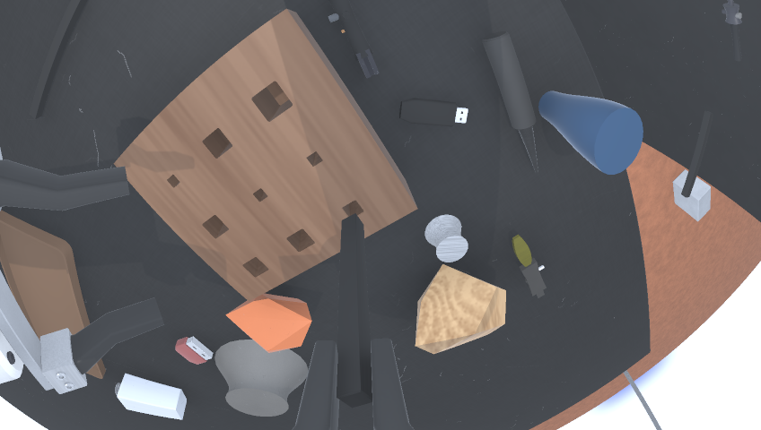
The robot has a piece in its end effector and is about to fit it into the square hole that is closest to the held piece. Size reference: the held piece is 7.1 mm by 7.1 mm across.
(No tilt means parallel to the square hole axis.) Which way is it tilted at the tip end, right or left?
right
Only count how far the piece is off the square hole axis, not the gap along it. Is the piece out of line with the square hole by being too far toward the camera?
Yes
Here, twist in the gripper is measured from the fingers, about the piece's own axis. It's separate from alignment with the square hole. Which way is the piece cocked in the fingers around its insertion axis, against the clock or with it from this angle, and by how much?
Against the clock, 28°
